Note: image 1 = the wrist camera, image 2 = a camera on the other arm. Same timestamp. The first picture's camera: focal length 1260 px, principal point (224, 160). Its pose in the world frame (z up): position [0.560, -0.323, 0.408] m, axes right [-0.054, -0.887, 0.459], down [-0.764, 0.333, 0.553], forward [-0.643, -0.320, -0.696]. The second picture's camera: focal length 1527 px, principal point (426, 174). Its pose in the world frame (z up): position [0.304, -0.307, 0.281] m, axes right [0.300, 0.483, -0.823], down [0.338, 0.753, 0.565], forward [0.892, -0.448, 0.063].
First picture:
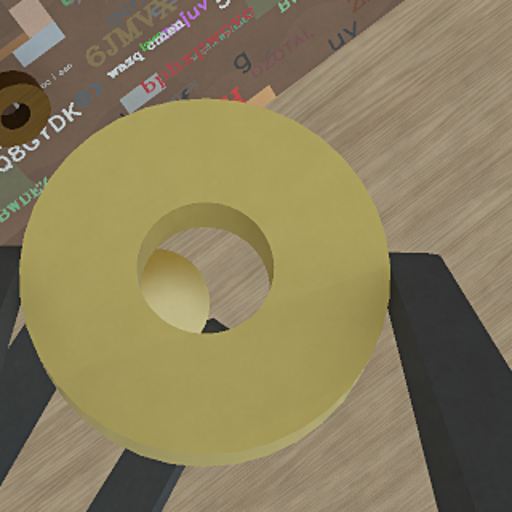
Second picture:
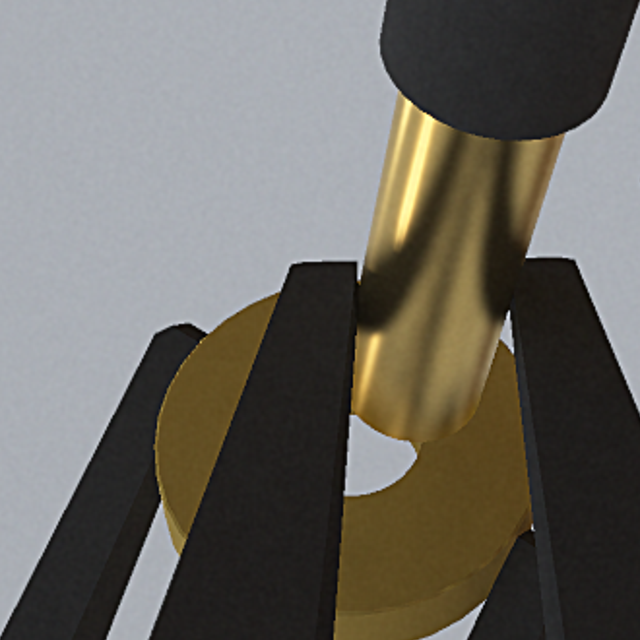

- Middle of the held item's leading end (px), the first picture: (205, 288)
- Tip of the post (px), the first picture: (155, 301)
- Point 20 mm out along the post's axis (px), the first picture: (166, 268)
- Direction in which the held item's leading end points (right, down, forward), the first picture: [-0.02, 0.38, 0.93]
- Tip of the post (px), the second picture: (411, 381)
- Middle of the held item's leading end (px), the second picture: (350, 431)
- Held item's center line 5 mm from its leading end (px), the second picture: (351, 456)
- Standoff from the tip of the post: 13.1 mm
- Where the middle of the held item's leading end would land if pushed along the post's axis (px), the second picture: (366, 359)
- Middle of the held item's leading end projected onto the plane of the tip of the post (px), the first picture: (194, 309)
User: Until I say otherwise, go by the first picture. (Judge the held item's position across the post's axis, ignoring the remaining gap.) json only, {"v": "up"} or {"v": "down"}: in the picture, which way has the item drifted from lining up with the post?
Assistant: {"v": "down"}
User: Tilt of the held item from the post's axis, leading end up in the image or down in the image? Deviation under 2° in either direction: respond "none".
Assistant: Down
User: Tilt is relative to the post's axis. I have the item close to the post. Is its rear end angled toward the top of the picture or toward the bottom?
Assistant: Top
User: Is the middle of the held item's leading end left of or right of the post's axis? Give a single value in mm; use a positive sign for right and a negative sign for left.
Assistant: 5.0
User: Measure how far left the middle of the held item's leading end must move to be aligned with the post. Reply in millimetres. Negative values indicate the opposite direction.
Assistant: 5.0
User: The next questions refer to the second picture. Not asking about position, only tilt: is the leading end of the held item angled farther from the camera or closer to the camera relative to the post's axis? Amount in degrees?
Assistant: Closer, 2°
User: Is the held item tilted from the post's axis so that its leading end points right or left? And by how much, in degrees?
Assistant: Left, 7°
